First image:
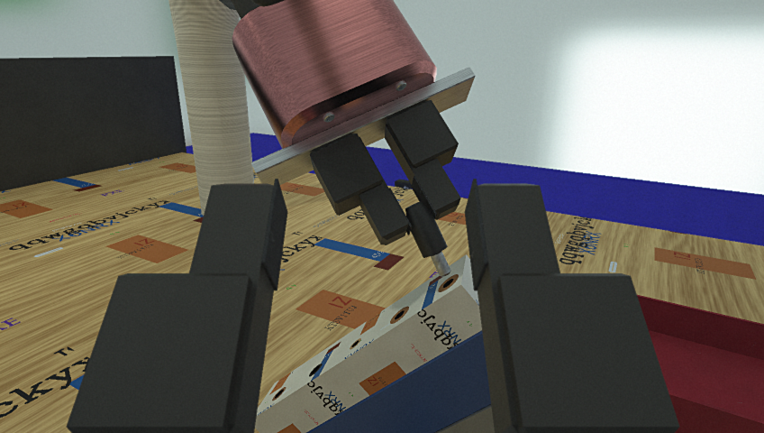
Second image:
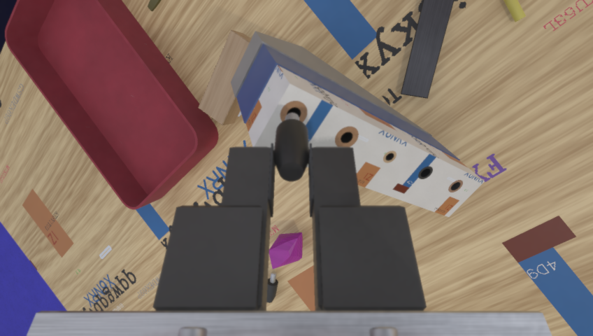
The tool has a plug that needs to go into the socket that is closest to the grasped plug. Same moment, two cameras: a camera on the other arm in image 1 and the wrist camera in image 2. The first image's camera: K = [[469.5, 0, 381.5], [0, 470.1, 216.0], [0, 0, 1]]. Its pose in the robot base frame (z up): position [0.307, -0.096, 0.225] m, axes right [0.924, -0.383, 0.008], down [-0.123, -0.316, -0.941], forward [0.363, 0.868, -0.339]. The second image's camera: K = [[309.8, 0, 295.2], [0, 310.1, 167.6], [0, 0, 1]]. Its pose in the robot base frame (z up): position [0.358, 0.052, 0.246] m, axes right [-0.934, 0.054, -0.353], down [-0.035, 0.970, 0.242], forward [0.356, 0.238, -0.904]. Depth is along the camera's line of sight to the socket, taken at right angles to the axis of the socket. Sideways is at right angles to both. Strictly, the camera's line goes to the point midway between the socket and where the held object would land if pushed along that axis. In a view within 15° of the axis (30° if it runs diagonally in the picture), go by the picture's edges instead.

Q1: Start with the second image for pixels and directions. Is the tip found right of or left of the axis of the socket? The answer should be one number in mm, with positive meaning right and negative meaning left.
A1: -1.4
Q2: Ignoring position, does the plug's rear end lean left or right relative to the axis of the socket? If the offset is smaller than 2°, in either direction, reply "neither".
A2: left
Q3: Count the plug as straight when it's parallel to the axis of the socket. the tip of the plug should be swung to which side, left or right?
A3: left
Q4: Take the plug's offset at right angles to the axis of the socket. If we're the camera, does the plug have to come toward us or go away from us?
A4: away from us
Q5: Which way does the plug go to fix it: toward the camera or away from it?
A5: Away from the camera, 0.9 mm.
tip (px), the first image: [446, 274]
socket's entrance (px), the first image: [448, 283]
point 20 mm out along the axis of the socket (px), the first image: [418, 248]
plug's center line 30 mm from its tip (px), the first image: [416, 212]
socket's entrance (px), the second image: [293, 113]
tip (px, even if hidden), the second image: [292, 118]
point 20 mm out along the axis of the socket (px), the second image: [308, 139]
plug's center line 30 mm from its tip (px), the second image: [291, 165]
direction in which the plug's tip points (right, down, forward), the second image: [0.00, -0.62, 0.79]
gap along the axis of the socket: 3.5 mm
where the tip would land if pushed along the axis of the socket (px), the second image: [289, 114]
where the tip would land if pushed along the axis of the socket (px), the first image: [451, 280]
